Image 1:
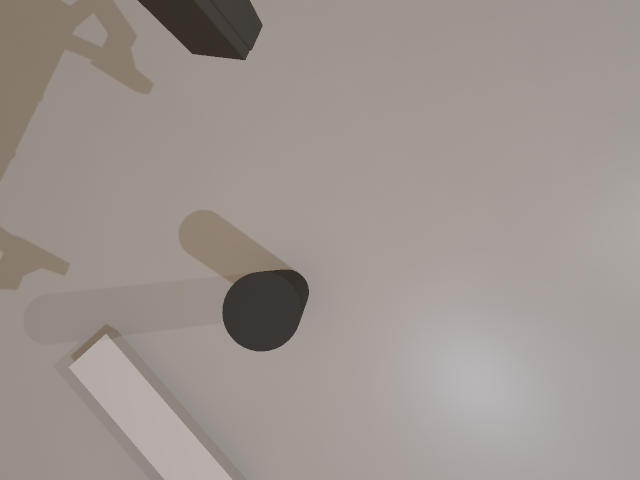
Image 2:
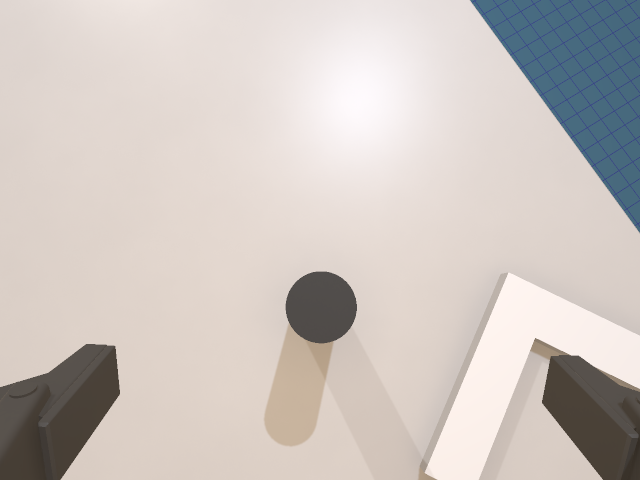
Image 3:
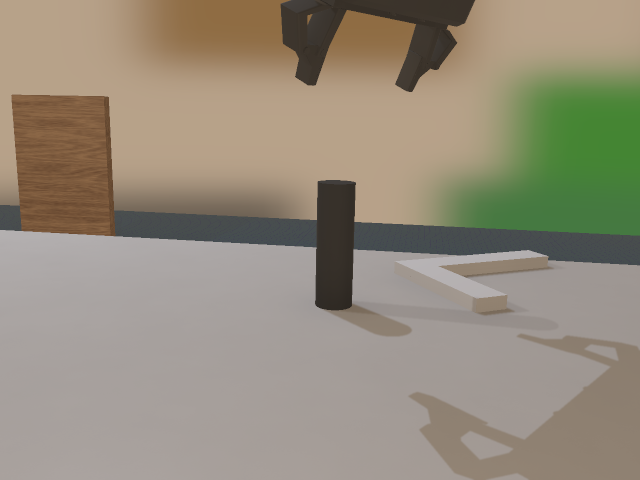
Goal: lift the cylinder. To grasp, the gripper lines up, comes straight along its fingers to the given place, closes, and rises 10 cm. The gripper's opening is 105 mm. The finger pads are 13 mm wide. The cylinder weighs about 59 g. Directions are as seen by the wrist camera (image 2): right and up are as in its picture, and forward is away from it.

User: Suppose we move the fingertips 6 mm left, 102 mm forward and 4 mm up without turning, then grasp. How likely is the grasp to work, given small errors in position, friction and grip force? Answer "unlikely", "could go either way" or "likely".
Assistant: likely

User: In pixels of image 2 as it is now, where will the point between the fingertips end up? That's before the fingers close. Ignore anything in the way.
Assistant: (313, 301)

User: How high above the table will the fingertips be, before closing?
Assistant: 69 mm

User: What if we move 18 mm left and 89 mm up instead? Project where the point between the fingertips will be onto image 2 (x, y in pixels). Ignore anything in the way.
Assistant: (259, 12)

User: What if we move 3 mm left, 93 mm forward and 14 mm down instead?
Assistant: (321, 342)
